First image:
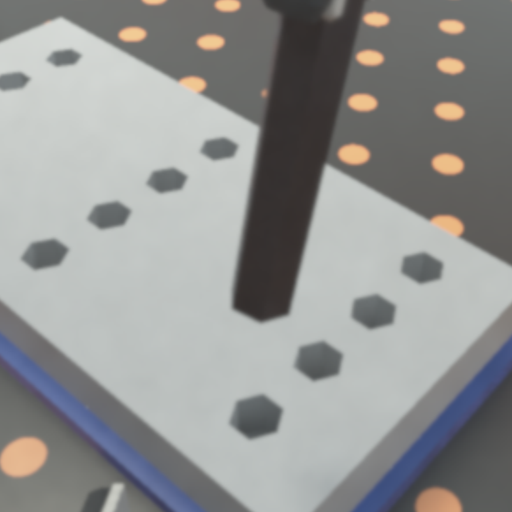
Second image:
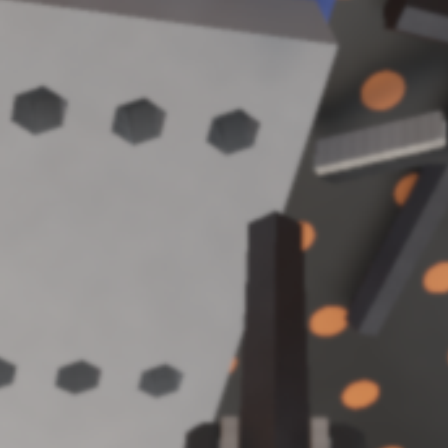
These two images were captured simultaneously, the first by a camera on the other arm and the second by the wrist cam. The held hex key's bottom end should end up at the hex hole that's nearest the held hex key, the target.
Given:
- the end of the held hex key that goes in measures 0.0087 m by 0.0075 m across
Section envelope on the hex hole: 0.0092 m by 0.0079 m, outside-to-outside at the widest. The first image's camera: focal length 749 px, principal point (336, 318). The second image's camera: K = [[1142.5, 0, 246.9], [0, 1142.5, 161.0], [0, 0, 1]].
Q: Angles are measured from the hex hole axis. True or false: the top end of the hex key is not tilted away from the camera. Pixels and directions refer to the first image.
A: False

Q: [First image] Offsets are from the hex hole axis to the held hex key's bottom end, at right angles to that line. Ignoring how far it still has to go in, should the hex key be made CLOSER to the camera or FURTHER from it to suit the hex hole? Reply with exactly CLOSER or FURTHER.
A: FURTHER

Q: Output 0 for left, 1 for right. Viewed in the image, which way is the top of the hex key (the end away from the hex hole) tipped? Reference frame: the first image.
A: 1

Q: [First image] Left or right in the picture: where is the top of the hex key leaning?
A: Right

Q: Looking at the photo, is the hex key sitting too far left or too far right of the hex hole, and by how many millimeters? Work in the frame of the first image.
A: Too far right, 1.4 mm

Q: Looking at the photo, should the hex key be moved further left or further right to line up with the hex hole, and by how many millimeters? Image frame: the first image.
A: Further left, 1.4 mm

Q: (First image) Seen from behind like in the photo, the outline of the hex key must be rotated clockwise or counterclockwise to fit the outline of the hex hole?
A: clockwise
